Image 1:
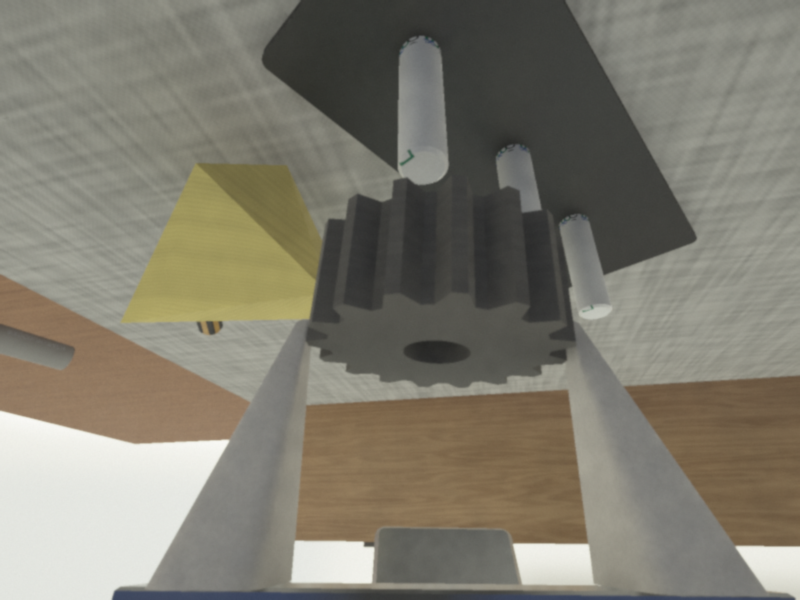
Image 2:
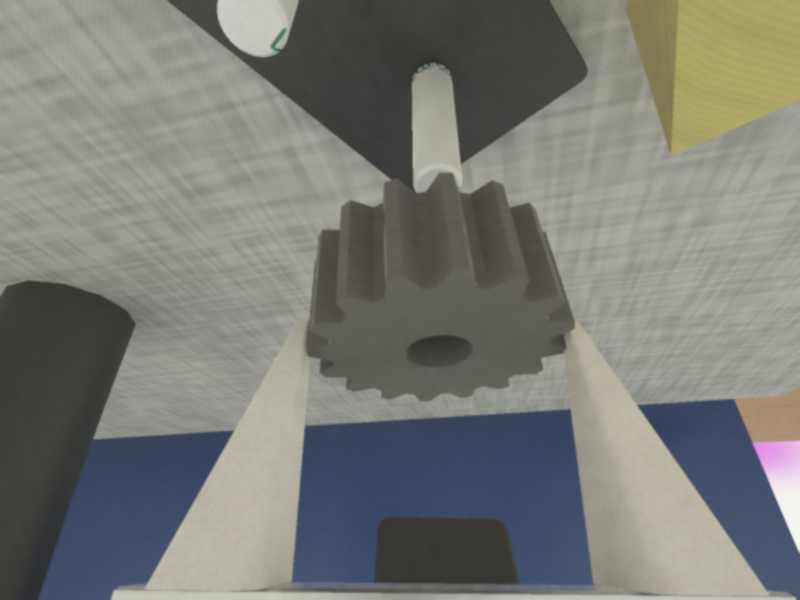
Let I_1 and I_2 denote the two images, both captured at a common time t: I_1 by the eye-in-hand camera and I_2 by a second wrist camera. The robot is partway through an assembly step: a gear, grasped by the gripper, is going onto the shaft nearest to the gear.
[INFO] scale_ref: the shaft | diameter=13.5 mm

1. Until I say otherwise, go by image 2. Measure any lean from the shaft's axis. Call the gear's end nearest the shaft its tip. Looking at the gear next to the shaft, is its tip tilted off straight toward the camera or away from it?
Its tip is tilted off away from the camera.

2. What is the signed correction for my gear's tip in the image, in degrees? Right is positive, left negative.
3°

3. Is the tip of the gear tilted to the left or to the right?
The tip is tilted to the left.

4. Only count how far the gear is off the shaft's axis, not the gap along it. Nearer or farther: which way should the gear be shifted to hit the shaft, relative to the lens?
Farther

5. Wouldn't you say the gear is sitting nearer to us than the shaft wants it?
Yes

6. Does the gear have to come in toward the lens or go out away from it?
out

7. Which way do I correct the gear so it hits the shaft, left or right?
right
